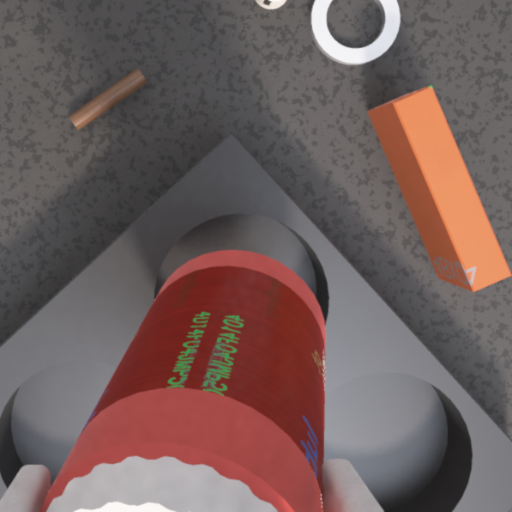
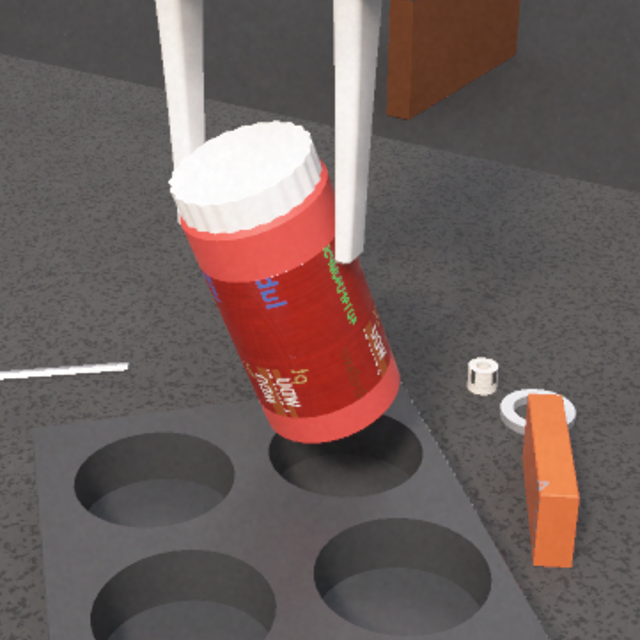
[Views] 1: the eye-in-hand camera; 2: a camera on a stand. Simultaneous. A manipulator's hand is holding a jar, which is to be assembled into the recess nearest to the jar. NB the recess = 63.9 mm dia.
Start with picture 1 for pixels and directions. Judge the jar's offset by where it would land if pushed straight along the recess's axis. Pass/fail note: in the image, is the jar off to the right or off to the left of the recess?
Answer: Off to the left
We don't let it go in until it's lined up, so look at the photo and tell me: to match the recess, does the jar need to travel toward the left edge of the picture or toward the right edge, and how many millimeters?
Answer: Toward the right edge, 3.6 mm
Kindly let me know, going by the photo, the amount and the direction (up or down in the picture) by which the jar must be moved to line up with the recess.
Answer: Up, 4.2 mm
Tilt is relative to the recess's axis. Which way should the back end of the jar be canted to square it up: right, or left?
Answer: It should be canted right.
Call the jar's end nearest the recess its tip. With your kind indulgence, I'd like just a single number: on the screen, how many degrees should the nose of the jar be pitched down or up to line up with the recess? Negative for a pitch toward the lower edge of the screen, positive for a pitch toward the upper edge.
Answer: -15°
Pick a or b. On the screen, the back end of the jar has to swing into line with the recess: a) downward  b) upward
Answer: b
